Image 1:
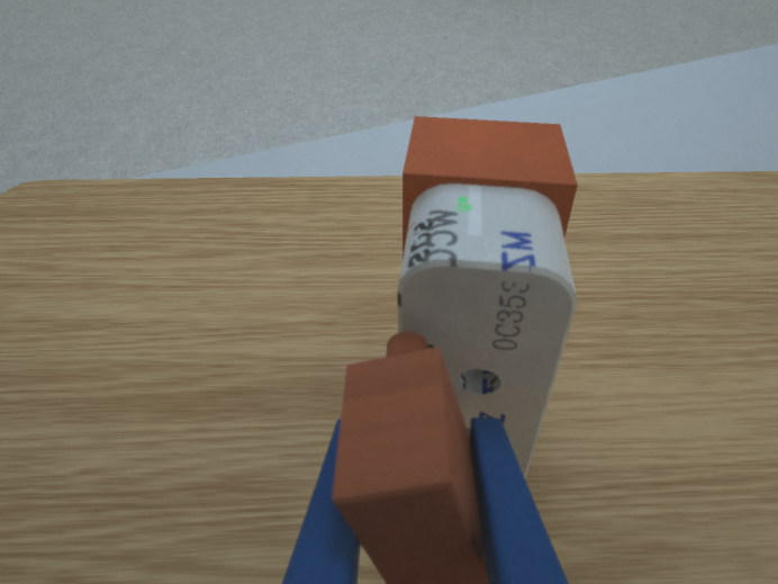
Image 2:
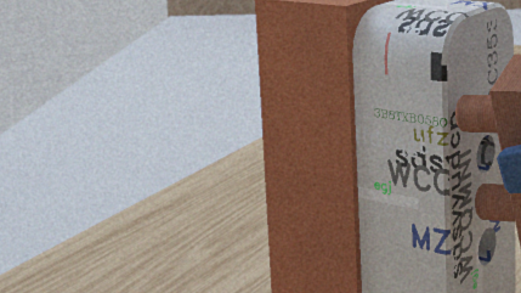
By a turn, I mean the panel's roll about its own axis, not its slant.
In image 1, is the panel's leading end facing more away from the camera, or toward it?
away
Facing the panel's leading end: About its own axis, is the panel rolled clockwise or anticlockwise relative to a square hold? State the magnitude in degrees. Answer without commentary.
clockwise, 15 degrees
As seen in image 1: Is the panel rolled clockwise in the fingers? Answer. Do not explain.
no
